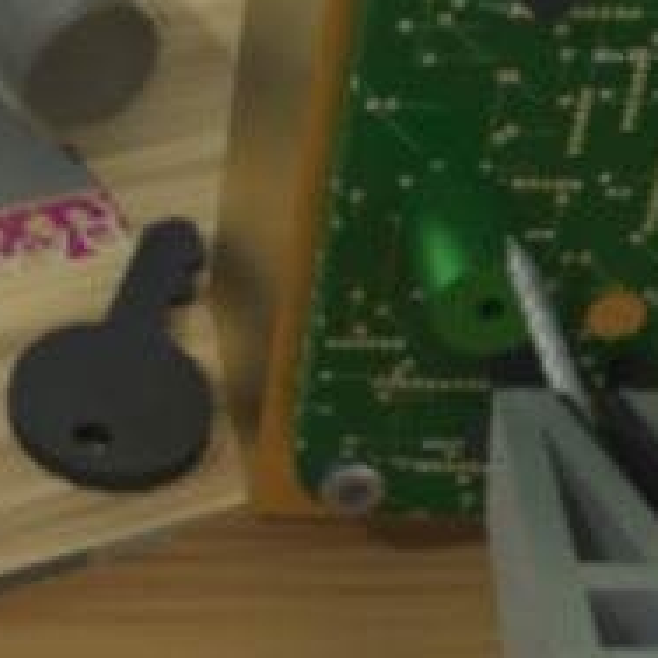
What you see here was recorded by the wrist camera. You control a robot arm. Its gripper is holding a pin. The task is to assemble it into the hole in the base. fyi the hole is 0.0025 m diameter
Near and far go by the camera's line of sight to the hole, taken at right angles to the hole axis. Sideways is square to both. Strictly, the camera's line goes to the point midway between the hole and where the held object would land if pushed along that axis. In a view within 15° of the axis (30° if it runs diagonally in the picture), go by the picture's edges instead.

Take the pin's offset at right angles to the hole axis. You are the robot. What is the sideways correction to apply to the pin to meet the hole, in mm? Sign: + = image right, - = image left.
-3.6 mm
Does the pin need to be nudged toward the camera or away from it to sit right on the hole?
Away from it
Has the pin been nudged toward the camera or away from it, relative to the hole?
Toward it
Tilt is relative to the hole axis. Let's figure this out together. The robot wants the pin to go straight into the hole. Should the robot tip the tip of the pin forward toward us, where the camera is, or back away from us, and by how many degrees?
Back away from us, 3 degrees.
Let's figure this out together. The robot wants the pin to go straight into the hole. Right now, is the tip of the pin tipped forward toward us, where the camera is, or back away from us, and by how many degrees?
Forward toward us, 3 degrees.
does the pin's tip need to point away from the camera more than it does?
yes
